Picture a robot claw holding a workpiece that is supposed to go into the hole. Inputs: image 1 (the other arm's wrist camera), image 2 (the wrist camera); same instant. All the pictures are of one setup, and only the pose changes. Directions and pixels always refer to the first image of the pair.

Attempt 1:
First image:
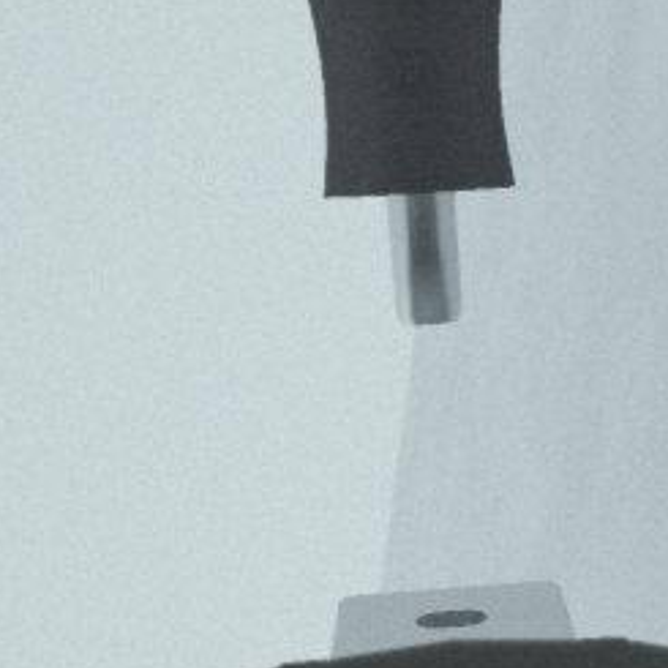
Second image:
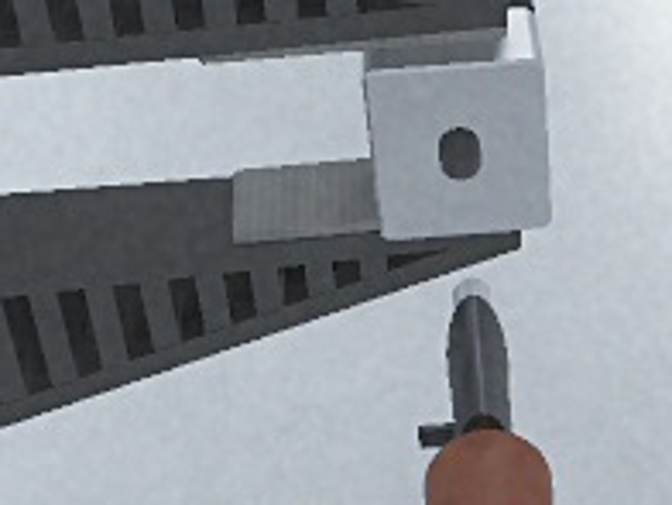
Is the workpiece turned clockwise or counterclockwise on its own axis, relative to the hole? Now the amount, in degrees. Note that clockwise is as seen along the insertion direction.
0°

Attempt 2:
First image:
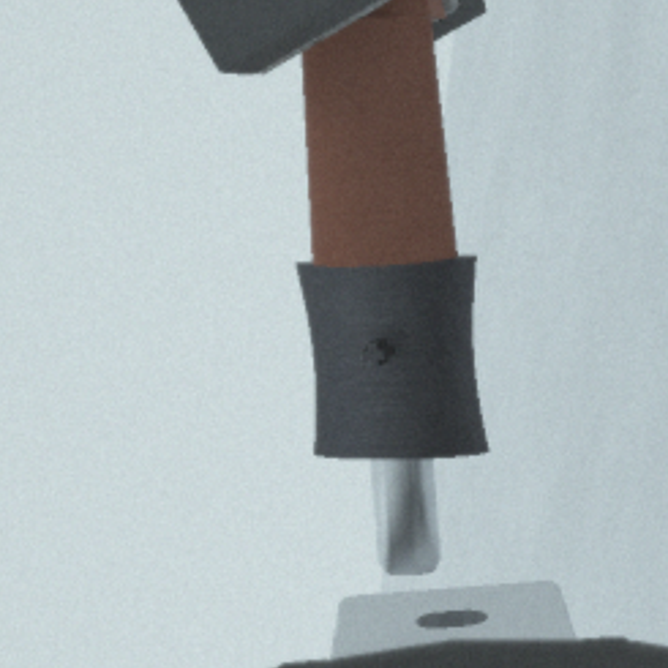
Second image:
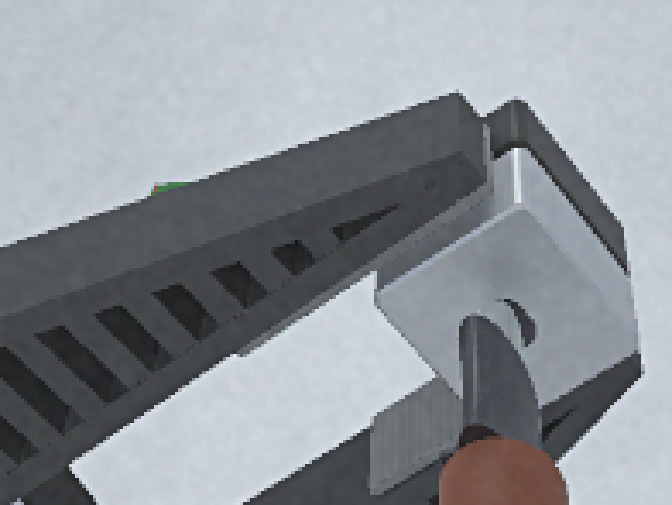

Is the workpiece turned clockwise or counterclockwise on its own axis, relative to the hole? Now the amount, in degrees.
Clockwise, 16°

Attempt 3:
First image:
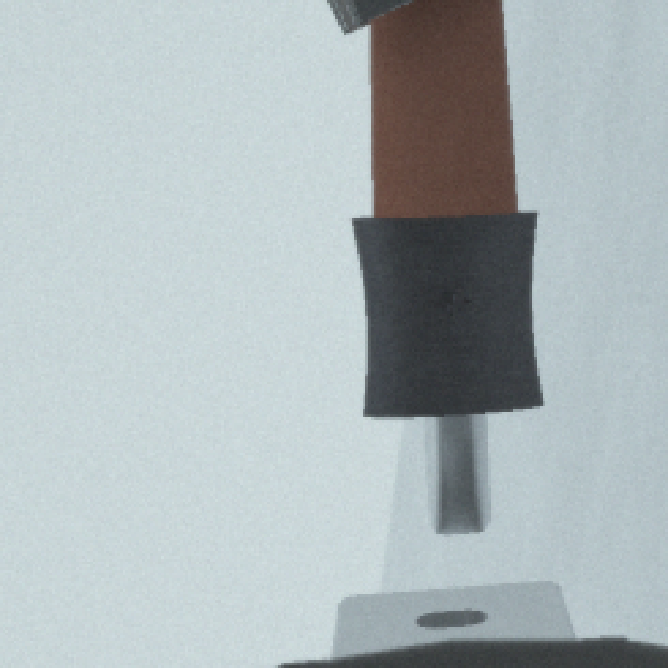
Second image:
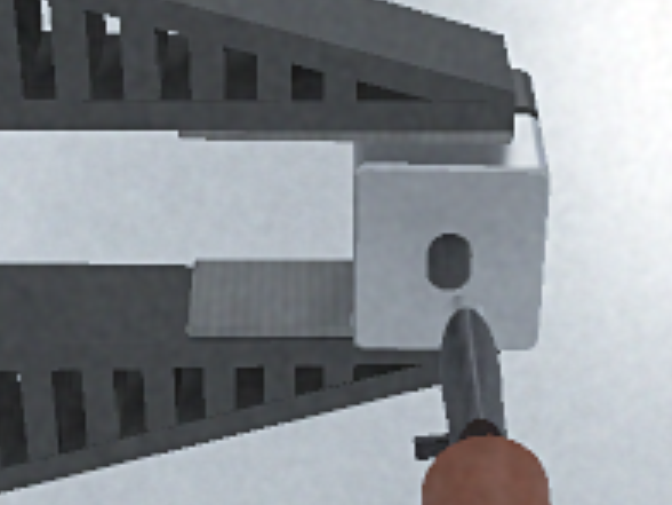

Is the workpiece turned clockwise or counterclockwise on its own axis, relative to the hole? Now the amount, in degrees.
Counterclockwise, 7°

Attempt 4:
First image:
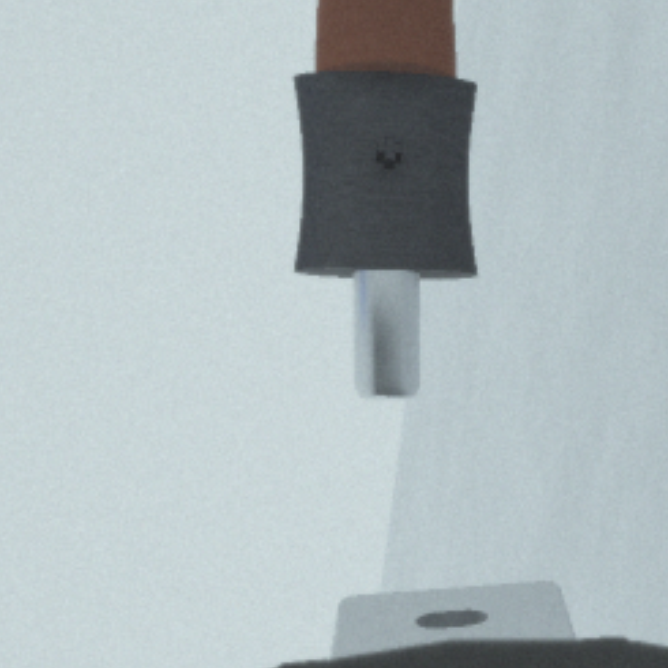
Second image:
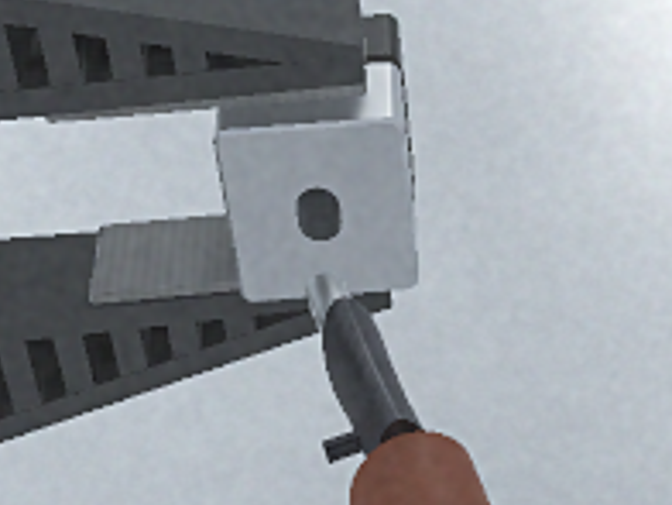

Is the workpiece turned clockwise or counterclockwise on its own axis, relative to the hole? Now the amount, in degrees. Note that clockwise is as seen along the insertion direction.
Counterclockwise, 5°

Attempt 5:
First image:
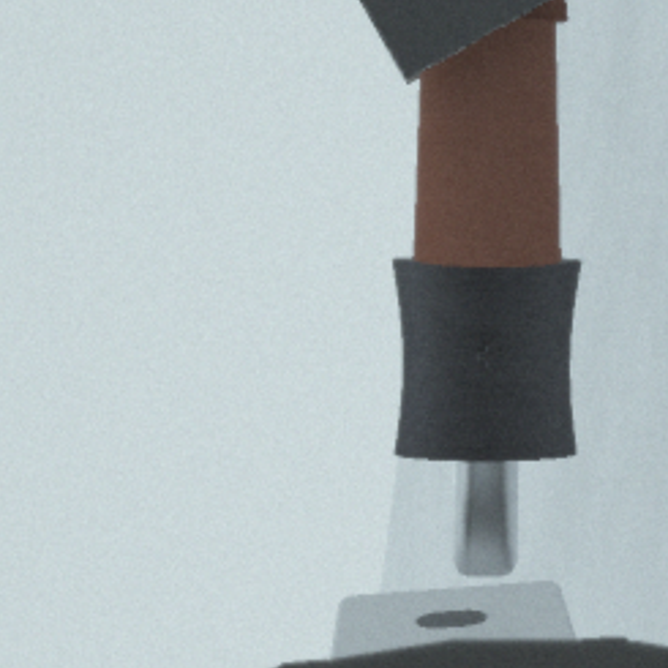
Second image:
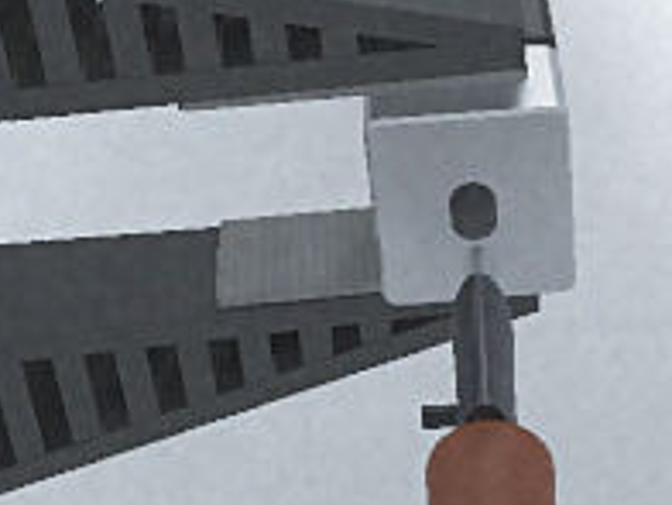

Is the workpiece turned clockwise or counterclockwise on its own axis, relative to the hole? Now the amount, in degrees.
0°
